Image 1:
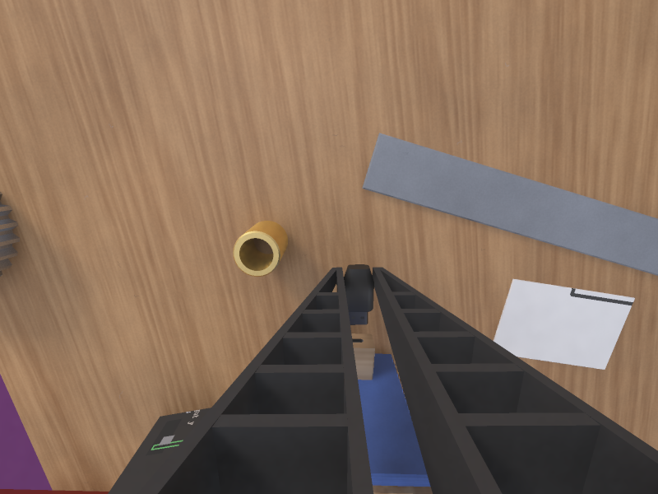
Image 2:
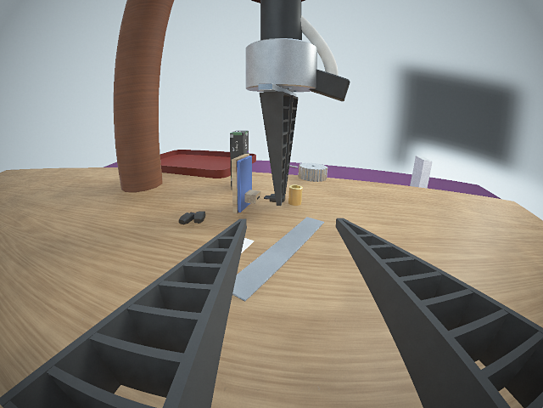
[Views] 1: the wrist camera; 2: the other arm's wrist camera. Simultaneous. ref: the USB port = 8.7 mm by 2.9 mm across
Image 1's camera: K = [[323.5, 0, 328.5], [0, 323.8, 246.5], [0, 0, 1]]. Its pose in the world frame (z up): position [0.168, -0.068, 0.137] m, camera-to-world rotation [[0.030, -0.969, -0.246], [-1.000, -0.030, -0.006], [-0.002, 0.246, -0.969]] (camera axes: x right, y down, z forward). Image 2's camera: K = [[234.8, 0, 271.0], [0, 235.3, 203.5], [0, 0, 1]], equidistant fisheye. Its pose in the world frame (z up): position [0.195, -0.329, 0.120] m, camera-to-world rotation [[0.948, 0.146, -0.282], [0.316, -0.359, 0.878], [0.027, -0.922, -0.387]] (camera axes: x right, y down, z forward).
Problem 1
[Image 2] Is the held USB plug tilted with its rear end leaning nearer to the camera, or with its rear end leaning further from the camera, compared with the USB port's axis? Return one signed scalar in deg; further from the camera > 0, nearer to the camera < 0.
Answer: +1.3
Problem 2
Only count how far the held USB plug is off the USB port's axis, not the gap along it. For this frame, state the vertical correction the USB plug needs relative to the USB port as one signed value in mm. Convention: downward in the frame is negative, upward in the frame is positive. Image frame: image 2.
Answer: -1.7 mm
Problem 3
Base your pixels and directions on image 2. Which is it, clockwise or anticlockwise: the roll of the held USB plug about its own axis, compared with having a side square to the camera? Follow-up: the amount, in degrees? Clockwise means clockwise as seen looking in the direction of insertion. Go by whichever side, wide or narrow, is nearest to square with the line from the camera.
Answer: Hard to tell from this view: somewhere between 2.0° anticlockwise and 69.0° anticlockwise. I'd look again from closer, or from another side.
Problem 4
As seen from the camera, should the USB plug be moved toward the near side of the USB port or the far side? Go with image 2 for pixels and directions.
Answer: far
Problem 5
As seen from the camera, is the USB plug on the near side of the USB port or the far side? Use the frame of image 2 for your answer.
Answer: near
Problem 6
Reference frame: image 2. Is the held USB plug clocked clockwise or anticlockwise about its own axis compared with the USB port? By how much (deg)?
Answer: 0.0°
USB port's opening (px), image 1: (352, 340)
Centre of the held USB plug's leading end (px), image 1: (357, 323)
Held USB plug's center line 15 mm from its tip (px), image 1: (358, 289)
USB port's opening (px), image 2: (258, 197)
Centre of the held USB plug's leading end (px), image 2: (264, 197)
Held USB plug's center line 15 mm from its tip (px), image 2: (277, 198)
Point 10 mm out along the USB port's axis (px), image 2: (266, 198)
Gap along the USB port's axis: 8.9 mm
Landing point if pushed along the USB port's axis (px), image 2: (258, 196)
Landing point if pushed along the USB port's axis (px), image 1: (356, 343)
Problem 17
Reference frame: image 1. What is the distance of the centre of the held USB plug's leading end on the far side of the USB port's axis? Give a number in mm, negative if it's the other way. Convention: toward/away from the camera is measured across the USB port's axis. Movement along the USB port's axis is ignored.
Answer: -2.2
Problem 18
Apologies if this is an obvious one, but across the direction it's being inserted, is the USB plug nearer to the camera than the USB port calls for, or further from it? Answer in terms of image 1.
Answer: nearer
